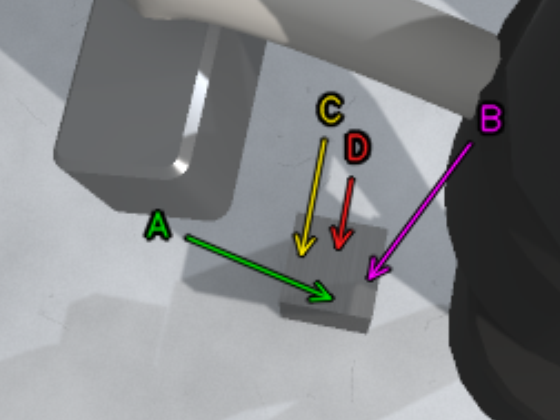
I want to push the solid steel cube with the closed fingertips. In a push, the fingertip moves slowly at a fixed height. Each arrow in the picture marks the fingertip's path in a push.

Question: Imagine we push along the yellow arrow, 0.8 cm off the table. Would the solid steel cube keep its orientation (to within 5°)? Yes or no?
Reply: No
